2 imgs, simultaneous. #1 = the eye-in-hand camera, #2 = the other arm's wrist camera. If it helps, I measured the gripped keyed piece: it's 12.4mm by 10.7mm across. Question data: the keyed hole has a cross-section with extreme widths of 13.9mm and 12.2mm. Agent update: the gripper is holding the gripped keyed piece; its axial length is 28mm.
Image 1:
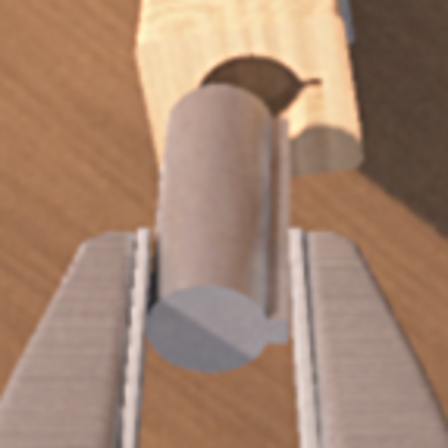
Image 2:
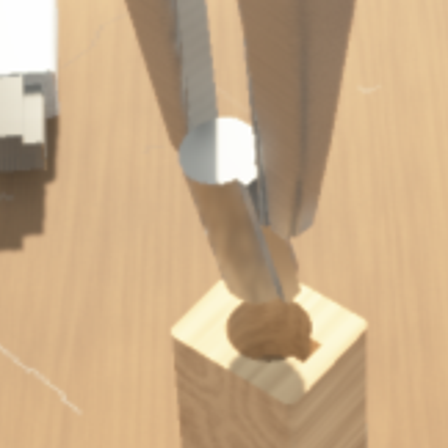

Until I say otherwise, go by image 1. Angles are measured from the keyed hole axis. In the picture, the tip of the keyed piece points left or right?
right

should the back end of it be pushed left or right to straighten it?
right

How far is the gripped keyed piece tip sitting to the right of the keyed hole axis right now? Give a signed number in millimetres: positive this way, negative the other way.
-3.2

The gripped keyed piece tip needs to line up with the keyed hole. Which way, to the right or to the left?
Right

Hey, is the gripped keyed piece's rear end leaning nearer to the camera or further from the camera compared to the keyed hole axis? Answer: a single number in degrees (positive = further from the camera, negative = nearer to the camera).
+12

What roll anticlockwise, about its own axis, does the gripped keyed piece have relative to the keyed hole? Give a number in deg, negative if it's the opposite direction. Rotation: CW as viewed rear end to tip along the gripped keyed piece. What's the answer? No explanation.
-10

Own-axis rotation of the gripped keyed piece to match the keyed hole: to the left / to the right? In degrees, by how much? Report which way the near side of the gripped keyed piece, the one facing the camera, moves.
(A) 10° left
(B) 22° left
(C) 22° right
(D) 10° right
A

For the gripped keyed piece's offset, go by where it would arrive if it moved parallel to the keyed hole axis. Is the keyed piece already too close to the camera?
Yes

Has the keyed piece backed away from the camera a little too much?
No

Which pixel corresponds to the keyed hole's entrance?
[251, 106]

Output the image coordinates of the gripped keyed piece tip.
[219, 126]

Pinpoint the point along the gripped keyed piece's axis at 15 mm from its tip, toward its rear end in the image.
[213, 229]

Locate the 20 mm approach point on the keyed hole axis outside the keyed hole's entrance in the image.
[253, 202]

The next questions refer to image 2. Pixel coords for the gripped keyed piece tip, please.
[260, 270]

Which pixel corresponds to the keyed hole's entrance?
[269, 327]

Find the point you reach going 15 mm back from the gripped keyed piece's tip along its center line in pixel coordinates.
[238, 207]

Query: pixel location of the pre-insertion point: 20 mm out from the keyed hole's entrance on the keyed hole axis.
[264, 230]

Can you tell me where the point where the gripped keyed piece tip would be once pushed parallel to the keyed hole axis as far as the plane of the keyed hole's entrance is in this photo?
[262, 308]

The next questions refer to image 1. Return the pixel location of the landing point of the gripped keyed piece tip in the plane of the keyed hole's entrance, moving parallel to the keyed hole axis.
[220, 91]

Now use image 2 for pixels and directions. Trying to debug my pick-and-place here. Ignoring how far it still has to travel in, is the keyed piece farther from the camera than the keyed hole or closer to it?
Farther

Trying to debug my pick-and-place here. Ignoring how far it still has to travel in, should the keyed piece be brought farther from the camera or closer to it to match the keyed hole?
Closer
